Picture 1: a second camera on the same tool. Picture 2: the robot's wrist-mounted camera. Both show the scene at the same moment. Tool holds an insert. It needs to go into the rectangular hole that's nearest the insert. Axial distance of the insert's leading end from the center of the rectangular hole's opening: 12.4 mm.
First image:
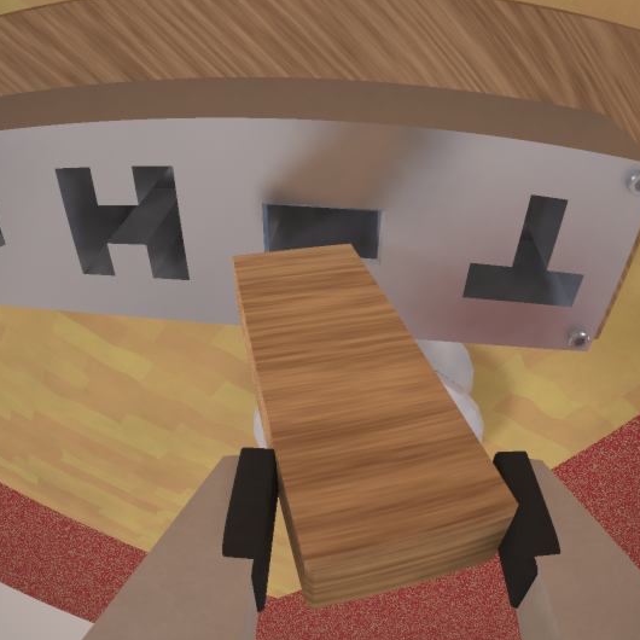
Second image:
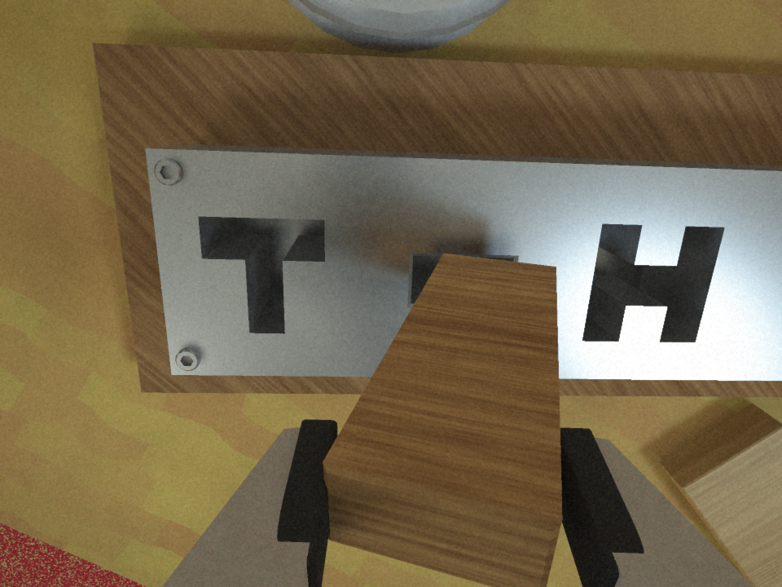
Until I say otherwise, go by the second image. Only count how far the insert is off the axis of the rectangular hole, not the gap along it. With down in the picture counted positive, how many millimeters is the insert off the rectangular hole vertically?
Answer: -3 mm

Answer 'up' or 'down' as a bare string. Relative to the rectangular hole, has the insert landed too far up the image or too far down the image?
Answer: up

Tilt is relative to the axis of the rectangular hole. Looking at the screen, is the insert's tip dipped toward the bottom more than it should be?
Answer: No

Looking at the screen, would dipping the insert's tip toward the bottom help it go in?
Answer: Yes

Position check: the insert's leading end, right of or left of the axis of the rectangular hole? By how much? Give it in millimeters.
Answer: right, 6 mm

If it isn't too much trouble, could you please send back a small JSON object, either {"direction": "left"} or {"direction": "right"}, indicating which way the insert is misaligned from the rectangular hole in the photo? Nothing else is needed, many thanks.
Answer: {"direction": "right"}

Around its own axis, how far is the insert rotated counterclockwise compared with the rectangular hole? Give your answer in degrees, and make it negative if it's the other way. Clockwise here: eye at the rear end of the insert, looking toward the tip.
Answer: 0

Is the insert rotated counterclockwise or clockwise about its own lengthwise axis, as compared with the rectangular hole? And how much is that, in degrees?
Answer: 0°

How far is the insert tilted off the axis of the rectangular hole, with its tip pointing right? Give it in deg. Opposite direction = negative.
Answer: 19

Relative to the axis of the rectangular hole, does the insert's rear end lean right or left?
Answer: left

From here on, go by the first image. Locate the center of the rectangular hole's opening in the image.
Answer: [322, 234]

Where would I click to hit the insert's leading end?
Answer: [292, 273]

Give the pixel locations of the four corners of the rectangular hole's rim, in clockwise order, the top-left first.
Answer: [266, 206], [381, 213], [376, 261], [268, 253]

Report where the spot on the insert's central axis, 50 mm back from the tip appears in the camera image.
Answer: [353, 422]

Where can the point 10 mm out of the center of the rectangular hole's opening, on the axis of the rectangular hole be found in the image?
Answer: [318, 256]

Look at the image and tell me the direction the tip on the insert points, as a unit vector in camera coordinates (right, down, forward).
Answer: [-0.25, -0.54, 0.80]

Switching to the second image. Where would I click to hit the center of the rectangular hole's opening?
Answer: [462, 282]

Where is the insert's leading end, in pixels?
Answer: [495, 283]

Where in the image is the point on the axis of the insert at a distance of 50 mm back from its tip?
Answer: [465, 399]

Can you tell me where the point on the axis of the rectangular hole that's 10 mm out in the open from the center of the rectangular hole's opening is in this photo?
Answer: [469, 293]

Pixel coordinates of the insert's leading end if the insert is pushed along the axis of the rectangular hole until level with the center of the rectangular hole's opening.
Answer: [484, 269]

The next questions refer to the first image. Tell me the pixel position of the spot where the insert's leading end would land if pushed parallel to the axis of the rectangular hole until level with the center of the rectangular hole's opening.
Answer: [299, 245]
